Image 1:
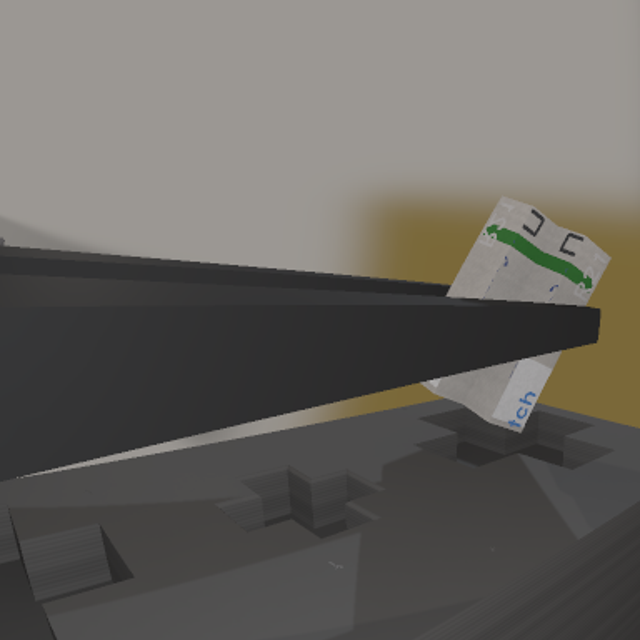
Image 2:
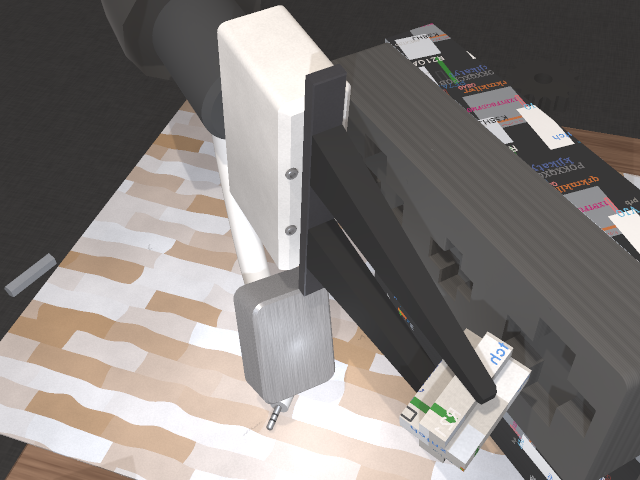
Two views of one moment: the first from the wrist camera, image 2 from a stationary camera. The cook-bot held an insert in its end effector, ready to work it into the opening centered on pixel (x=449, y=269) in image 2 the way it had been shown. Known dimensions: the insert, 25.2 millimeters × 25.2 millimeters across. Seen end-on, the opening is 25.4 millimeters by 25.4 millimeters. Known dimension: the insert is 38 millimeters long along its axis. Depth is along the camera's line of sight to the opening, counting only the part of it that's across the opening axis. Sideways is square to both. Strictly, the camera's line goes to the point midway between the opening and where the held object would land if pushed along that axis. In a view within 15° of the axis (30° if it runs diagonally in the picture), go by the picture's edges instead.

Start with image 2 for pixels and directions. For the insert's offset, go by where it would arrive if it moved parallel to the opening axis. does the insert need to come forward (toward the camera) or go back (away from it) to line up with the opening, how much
back, 21.8 mm
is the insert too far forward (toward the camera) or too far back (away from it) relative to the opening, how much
too far forward, 21.8 mm
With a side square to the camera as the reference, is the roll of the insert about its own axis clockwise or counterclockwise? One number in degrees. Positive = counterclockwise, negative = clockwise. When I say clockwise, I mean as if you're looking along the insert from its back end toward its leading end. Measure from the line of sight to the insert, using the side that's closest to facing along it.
9
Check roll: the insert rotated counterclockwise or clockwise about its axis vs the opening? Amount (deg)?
Clockwise, 7°
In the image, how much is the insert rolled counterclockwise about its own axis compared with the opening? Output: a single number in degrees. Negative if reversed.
-7
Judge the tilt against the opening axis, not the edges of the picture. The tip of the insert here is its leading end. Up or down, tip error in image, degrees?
Up 24°
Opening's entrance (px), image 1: (302, 497)
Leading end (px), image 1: (465, 400)
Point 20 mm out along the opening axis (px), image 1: (297, 369)
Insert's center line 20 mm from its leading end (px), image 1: (510, 310)
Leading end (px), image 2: (497, 354)
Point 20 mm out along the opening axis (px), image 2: (404, 289)
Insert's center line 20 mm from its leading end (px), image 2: (463, 400)
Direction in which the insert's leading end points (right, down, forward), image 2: [0.63, -0.70, 0.34]
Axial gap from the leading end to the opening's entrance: 9.5 mm
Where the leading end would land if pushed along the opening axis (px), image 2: (519, 343)
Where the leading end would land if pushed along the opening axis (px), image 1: (464, 445)
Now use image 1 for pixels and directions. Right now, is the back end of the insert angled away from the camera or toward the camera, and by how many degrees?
Away from the camera, 3 degrees
